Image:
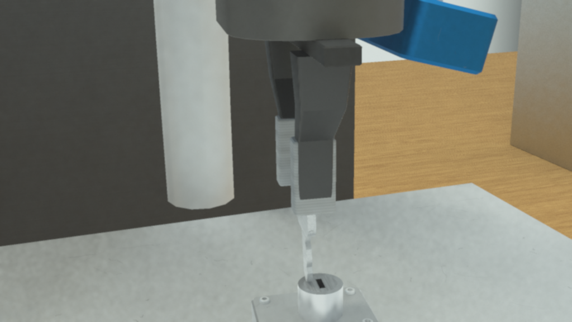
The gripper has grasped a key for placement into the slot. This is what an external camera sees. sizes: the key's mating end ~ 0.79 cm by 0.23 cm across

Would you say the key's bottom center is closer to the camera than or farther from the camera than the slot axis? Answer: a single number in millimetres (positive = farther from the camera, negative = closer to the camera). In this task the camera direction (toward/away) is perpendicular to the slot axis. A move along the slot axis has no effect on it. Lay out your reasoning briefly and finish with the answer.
Bottom at (308, 280), slot at (320, 283)
Gap along the axis ≈ 0.2 mm
Pushed straight in, it lands at (308, 280)
Its miss has a component of 2.8 px farther from the camera
Scale that way ≈ 1.14 px/mm
Offset = 2.8 / 1.14 = 2.5 mm
Answer: +2.5
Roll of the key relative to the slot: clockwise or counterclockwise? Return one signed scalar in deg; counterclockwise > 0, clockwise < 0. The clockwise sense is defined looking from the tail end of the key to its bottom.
0
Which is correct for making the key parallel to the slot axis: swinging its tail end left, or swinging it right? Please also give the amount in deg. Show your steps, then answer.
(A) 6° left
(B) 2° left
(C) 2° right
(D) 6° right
Bottom at (308, 280)
20 mm back along its center line: (306, 236)
If it were straight, that would be at (308, 236)
The difference has a component of 1.7 px left
At about 2.46 px/mm, that's 1.7 / 2.46 = 0.7 mm
Its tail end leans asin(0.7 / 20) = 2° that way, so its bottom points right
Answer: C
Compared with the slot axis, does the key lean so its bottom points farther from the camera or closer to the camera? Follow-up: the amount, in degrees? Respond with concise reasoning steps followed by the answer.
If it were straight, the key would be seen about 62° from end-on
It's seen about 61° from end-on
Its tail end leans 62 - 61 = 1° closer to the camera, so its bottom points farther from the camera
Answer: Farther, 1°
